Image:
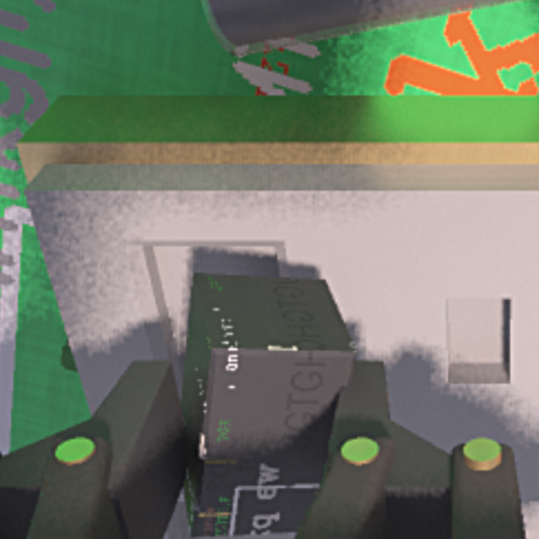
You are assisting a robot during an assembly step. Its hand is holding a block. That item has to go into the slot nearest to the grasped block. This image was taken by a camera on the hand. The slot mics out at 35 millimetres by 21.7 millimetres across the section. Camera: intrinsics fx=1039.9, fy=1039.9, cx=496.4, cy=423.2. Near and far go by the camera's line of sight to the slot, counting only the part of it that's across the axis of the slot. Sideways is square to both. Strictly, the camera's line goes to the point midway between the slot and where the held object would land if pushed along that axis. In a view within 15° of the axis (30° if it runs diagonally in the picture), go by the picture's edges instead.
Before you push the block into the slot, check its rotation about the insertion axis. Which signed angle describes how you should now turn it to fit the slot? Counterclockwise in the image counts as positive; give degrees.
+14°
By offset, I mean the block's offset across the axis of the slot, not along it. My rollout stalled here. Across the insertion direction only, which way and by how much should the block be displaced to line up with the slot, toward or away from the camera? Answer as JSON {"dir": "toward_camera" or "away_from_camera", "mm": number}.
{"dir": "away_from_camera", "mm": 8.6}
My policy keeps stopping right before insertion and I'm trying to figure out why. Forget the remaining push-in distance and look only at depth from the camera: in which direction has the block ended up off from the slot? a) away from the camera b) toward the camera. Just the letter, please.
b
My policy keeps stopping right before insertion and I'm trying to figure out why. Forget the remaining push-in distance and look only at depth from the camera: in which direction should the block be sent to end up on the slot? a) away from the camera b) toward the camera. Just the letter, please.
a
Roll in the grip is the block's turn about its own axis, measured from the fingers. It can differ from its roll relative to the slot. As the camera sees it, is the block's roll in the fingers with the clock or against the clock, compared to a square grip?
with the clock
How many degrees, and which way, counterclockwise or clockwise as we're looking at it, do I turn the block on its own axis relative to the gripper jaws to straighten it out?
15 degrees counterclockwise
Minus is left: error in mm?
4.9 mm
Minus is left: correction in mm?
-4.9 mm
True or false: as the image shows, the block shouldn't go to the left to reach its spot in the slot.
False
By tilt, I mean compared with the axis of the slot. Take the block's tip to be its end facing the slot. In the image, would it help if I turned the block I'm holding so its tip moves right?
Yes
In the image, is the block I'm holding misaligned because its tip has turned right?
No
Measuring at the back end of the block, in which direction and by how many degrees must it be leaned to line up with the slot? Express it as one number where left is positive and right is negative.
+18°
